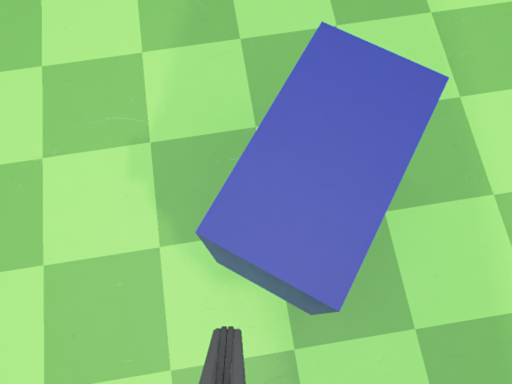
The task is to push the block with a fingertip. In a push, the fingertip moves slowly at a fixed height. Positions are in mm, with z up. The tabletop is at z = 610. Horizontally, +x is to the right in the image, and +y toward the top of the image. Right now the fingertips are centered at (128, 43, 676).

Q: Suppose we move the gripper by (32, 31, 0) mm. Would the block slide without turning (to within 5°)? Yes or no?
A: No

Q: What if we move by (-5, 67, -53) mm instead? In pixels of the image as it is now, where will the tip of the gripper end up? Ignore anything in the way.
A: (228, 192)
